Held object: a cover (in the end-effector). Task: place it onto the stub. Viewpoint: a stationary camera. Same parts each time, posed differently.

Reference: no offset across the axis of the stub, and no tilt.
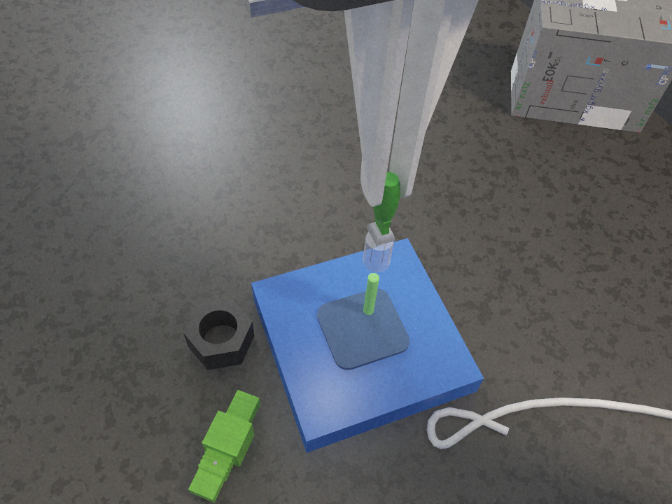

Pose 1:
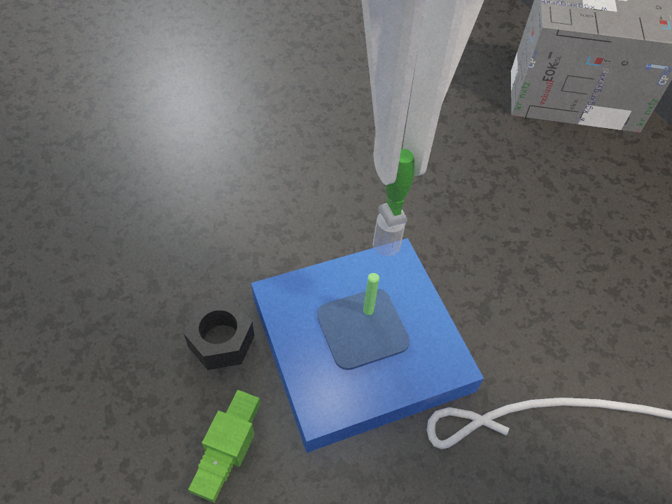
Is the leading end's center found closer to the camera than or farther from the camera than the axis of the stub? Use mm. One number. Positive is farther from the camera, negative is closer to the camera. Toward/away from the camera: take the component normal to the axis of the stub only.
4.1
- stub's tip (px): (373, 276)
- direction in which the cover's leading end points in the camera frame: [-0.05, 0.59, 0.80]
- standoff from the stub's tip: 28.0 mm

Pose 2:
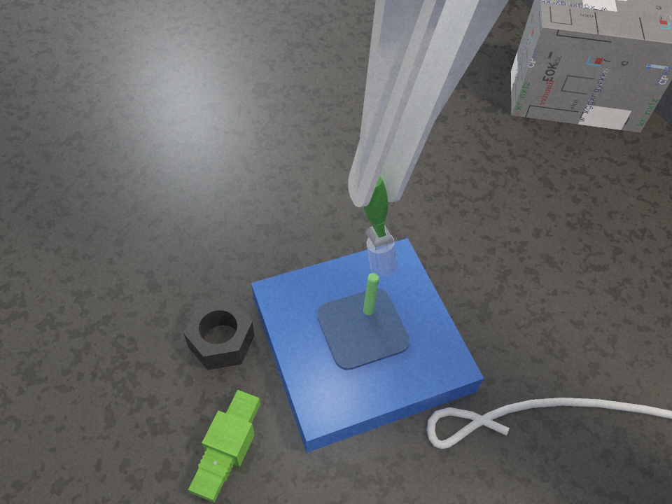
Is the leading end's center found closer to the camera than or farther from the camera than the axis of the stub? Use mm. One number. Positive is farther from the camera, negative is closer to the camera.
1.3
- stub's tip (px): (373, 276)
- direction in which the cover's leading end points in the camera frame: [0.14, 0.62, 0.77]
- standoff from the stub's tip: 11.3 mm
